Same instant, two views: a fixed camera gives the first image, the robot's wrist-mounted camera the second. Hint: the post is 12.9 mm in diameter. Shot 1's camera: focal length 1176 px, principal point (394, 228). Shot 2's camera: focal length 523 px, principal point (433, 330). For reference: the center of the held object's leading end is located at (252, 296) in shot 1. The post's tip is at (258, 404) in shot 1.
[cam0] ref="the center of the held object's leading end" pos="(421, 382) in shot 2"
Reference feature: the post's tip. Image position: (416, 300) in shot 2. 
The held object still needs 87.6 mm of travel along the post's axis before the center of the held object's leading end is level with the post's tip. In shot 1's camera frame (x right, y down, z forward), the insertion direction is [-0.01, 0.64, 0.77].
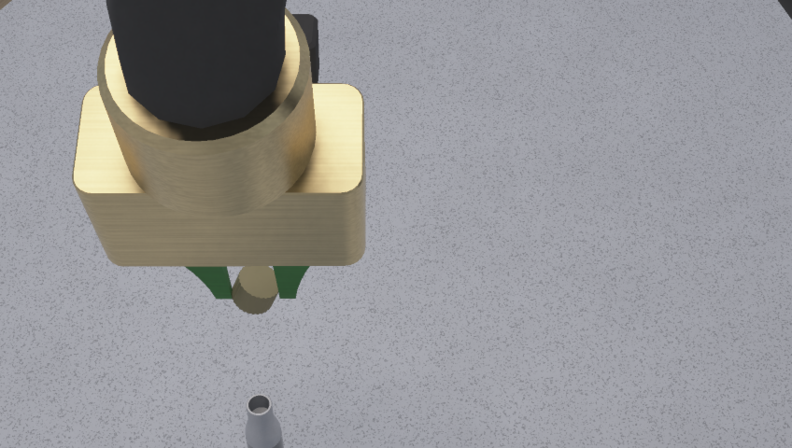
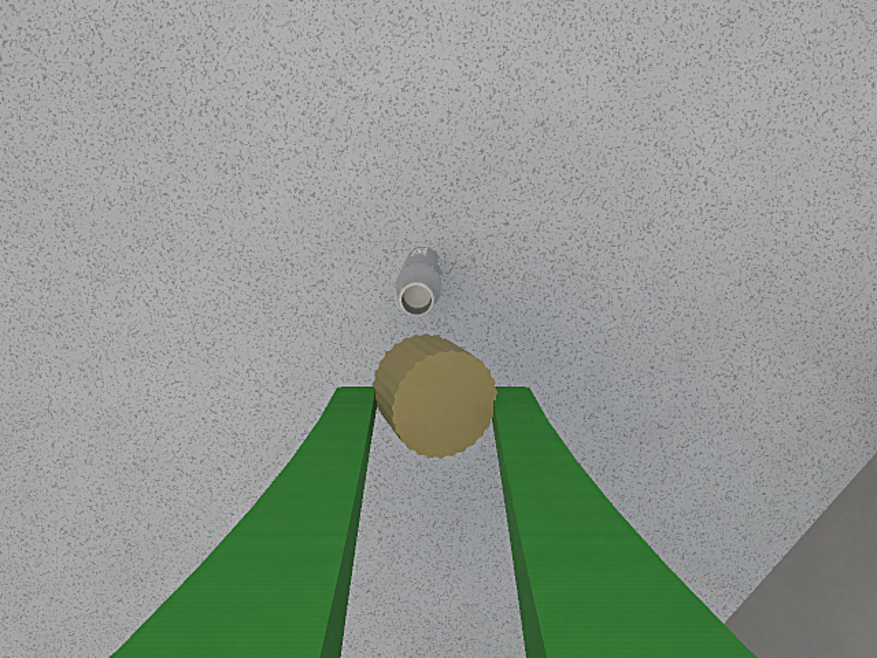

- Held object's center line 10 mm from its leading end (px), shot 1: (258, 283)
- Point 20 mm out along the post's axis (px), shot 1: (255, 382)
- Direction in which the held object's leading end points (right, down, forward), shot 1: [-0.37, 0.62, 0.70]
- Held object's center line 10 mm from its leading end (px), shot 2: (441, 400)
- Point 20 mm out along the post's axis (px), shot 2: (414, 312)
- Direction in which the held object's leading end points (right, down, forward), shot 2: [-0.36, -0.21, 0.91]
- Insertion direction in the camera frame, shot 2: [0.00, -0.25, 0.97]
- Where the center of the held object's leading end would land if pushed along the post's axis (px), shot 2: (428, 295)
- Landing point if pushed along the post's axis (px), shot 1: (267, 401)

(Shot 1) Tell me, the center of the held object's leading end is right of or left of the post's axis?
Right

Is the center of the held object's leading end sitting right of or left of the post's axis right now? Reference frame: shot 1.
Right
